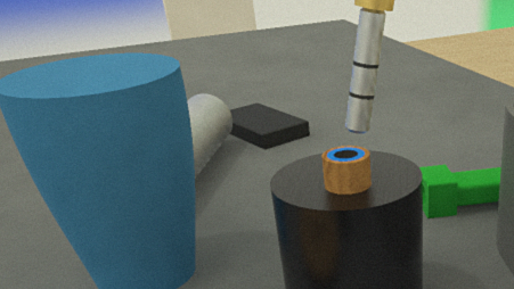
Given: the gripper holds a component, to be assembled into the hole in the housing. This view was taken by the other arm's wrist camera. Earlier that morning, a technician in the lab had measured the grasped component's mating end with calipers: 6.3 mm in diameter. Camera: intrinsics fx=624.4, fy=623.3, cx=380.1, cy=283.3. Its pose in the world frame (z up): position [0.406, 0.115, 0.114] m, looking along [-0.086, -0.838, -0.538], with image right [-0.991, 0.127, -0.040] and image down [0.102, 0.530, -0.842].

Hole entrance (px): [345, 154]
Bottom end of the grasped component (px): [356, 131]
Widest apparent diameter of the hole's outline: 25 px
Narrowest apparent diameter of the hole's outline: 9 px
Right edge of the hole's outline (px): [358, 153]
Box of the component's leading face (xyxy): [348, 128, 365, 133]
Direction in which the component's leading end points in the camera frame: [-0.15, 0.87, 0.47]
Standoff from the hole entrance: 7.9 mm
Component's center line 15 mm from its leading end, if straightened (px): [353, 72]

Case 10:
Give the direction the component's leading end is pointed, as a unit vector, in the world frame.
[0.20, 0.04, -0.98]

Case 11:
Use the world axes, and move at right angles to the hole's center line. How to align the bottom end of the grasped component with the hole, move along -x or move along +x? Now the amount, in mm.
+x, 3.0 mm

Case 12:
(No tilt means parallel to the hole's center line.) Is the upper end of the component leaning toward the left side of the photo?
No

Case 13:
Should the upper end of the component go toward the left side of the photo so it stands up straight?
Yes

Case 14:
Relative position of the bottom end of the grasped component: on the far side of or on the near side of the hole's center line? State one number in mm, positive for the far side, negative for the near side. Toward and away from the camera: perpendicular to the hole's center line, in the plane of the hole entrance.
-4.6

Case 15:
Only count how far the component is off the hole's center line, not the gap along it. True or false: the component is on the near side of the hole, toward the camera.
True

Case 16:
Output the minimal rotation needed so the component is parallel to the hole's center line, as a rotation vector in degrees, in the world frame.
[-3, 11, 0]

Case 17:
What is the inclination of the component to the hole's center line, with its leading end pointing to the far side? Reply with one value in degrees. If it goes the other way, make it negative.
-3

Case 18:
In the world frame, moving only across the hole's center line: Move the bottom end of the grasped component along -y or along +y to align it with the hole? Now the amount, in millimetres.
-y, 4.8 mm
